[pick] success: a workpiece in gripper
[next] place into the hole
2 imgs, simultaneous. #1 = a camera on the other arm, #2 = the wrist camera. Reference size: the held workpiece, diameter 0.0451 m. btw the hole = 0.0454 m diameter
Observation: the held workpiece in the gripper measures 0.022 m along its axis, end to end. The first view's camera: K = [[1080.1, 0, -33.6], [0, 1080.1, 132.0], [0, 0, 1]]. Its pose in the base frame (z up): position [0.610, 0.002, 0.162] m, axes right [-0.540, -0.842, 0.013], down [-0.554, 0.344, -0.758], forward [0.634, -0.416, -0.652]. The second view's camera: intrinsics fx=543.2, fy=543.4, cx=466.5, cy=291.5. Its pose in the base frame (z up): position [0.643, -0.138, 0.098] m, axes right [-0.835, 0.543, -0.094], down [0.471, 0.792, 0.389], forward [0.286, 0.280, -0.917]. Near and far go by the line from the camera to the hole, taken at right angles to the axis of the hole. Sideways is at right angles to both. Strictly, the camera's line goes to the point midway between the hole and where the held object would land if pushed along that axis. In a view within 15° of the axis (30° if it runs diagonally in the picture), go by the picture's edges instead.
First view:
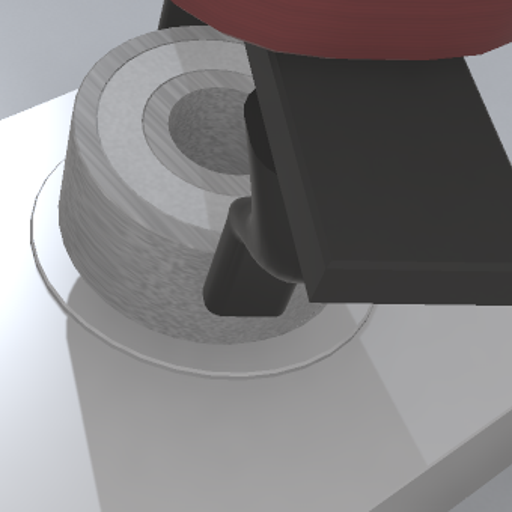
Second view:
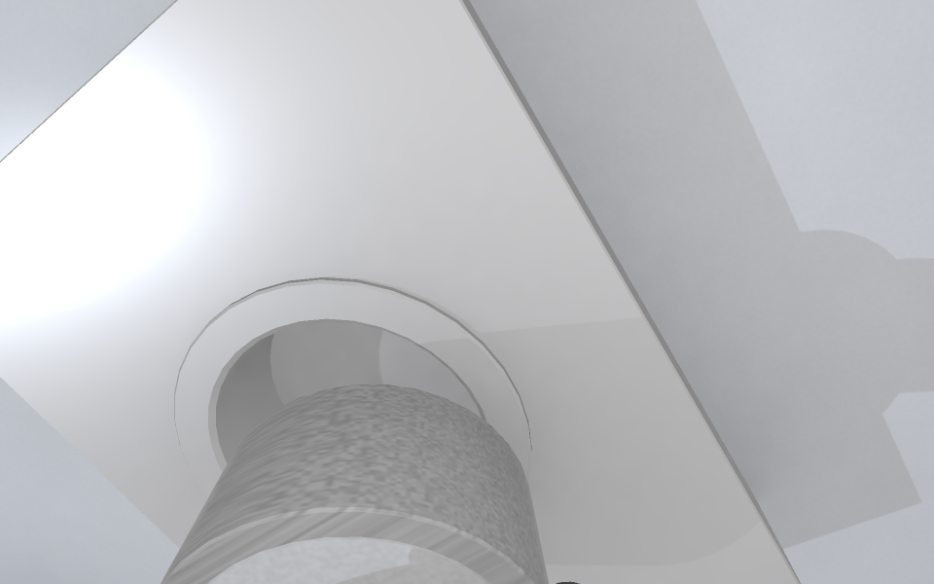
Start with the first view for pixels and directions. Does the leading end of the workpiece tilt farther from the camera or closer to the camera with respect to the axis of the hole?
Farther
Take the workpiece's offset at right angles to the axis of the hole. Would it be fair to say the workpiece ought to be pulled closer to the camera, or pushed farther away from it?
pushed
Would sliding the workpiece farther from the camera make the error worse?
No
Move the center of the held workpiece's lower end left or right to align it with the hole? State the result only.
Right
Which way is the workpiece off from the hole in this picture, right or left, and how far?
Left, 1.0 mm
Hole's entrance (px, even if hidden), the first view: [202, 233]
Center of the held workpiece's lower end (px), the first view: [198, 221]
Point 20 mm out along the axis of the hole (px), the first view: [221, 146]
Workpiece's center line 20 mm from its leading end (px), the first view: [224, 138]
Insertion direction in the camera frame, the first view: [-0.01, 0.76, 0.65]
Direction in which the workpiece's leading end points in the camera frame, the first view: [-0.03, 0.67, 0.75]
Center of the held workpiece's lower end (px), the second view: [378, 517]
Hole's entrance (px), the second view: [348, 449]
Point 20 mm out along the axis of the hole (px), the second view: [302, 551]
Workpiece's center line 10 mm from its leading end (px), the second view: [369, 575]
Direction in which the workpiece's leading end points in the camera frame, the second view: [-0.04, -0.37, 0.93]
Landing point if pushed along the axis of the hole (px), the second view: [393, 468]
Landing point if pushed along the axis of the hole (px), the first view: [189, 264]
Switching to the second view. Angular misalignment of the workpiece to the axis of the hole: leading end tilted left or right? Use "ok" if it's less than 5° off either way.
Left
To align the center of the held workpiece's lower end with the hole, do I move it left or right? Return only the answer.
Left
